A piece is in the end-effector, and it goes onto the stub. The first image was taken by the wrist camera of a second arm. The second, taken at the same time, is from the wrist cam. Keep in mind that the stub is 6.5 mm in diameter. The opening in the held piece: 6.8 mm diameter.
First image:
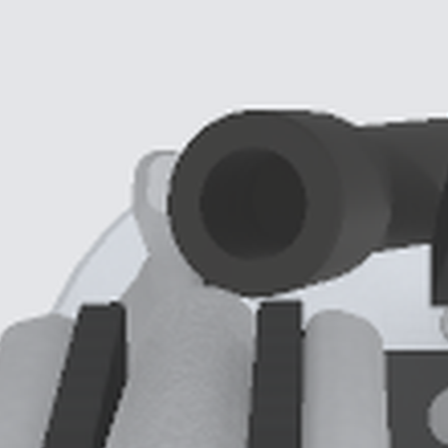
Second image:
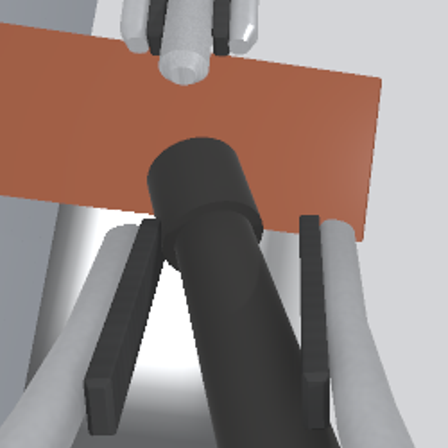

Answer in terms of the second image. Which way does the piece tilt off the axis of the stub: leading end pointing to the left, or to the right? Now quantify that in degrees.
14.7 deg left

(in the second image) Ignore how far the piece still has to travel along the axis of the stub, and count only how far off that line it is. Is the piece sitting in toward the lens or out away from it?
out

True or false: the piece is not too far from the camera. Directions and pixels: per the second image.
False

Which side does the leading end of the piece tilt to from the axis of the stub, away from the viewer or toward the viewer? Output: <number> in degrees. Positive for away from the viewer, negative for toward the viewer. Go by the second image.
13.9

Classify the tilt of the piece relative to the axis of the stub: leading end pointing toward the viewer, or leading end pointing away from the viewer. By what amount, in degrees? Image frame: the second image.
13.9 deg away
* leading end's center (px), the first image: (252, 203)
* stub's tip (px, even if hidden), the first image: (205, 336)
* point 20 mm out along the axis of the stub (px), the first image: (227, 238)
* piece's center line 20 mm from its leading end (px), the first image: (345, 191)
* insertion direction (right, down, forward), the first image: [0.02, 0.11, -0.99]
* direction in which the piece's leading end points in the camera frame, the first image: [-0.27, -0.09, -0.96]
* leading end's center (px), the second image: (193, 172)
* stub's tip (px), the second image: (182, 76)
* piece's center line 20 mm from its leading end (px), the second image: (232, 299)
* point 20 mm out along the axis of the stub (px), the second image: (166, 207)
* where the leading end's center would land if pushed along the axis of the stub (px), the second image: (200, 98)
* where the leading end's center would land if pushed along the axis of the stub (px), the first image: (242, 259)
